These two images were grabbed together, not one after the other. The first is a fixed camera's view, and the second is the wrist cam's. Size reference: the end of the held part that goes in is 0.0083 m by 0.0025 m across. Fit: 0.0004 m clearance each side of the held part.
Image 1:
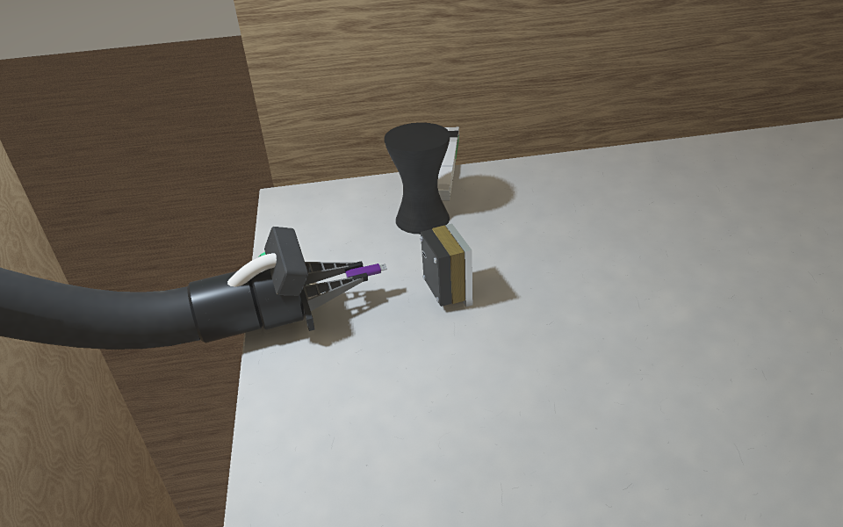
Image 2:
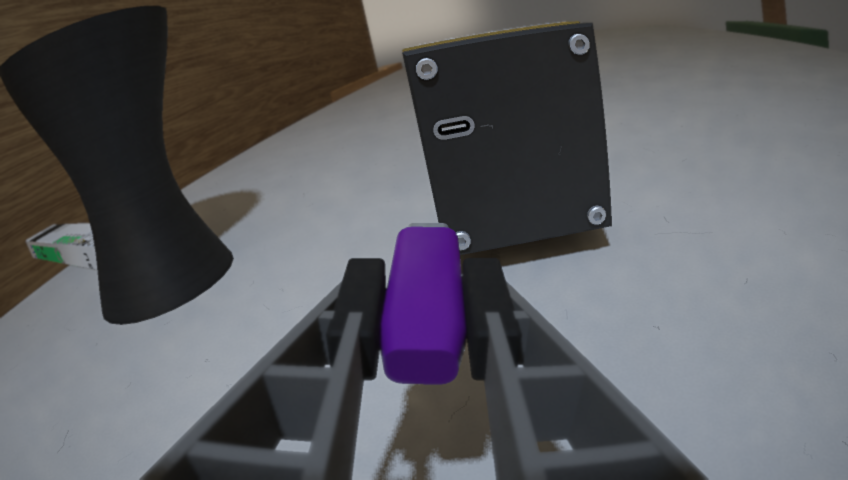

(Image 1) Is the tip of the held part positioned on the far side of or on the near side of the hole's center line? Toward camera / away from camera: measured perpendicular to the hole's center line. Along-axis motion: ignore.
Far side
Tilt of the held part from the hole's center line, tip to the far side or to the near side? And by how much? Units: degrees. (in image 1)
Near side, 1 degree
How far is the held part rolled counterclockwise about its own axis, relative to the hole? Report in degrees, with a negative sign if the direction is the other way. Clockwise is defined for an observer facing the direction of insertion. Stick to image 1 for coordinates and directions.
-12
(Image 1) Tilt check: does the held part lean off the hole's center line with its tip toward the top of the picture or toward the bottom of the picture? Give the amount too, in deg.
Down, 1 degree
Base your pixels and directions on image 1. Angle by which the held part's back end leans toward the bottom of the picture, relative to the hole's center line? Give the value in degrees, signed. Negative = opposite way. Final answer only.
-1
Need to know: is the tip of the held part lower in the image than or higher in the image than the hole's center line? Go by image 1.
Lower
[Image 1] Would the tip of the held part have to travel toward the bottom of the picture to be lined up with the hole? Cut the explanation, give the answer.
No
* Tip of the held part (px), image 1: [386, 266]
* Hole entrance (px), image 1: [424, 254]
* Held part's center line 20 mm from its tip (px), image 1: [368, 270]
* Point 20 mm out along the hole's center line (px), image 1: [406, 258]
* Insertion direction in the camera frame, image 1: [0.94, -0.24, 0.24]
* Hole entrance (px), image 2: [453, 127]
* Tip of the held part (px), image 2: [428, 228]
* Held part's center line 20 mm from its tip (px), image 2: [425, 275]
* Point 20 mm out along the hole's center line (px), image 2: [459, 144]
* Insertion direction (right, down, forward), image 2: [0.00, -0.42, 0.91]
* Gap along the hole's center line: 40.4 mm
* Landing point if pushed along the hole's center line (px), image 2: [427, 171]
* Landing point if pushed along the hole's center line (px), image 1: [421, 257]
